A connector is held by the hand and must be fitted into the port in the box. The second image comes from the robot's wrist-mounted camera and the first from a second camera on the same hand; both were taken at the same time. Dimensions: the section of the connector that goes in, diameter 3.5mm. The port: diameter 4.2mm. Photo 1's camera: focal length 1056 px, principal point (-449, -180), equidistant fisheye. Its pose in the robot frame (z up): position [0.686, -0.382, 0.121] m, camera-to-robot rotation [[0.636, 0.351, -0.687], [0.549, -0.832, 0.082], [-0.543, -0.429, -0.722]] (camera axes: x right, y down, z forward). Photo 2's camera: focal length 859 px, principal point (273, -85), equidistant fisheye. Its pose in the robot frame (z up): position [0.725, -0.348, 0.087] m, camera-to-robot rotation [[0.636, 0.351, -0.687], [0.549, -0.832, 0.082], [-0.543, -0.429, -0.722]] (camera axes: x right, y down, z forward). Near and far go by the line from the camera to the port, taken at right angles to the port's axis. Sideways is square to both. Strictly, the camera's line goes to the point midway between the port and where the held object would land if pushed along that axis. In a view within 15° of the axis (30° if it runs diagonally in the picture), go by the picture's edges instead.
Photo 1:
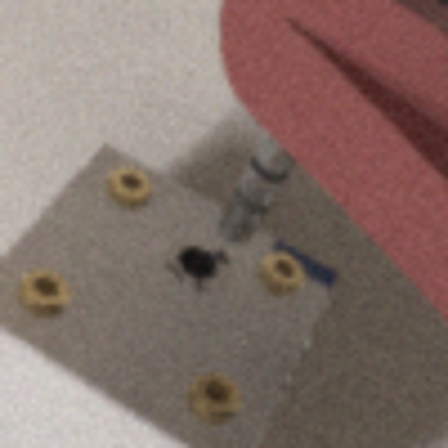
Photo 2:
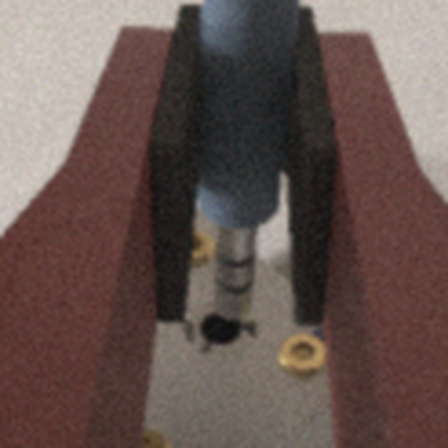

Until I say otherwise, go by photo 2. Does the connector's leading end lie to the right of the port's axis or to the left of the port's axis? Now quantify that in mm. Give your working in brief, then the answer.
Tip at (232, 308), port at (220, 328)
Gap along the axis ≈ 4.5 mm
Pushed straight in, it lands at (232, 337)
Its miss has a component of 11.4 px to the right
Scale that way ≈ 10.48 px/mm
Offset = 11.4 / 10.48 = 1.1 mm
Answer: 1.1 mm right
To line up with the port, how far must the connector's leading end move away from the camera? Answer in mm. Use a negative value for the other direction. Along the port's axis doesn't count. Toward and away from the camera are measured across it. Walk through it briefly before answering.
Photo 2: tip at (232, 308), port at (220, 328)
Photo 1: tip at (232, 235), port at (198, 263)
Let g be the gap along the axis, d the offset away from photo 2's camera, and s the offset to the right in photo 2
s ≈ 1.1 mm
In photo 2 it looks 1.9 mm out along the axis: 0.6 g + 0.8 d - 0.01 s = 1.9
In photo 1 it looks 1.5 mm across the axis (right is positive): -0.78 d + 0.62 s = 1.5
Solving: g = 4.6 mm, d = -1.0 mm
Answer: 1.0
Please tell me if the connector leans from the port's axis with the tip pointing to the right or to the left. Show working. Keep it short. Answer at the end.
Tip at (232, 308)
30 mm back along its center line: (249, 35)
If it were straight, that would be at (235, 38)
The difference has a component of 14.0 px to the right
At about 14.12 px/mm, that's 14.0 / 14.12 = 1.0 mm
Its rear end leans asin(1.0 / 30) = 2° that way, so its tip points to the left
Answer: Left
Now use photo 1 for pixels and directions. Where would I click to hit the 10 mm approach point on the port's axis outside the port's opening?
(242, 182)
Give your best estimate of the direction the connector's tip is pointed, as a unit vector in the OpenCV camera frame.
[-0.07, 0.91, 0.41]
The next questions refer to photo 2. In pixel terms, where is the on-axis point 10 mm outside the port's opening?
(220, 261)
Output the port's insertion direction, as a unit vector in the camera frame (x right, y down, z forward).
[-0.04, 0.90, 0.43]
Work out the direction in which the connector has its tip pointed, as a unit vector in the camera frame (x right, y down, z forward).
[-0.07, 0.91, 0.41]
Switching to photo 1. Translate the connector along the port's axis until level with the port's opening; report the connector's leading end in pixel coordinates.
(212, 269)
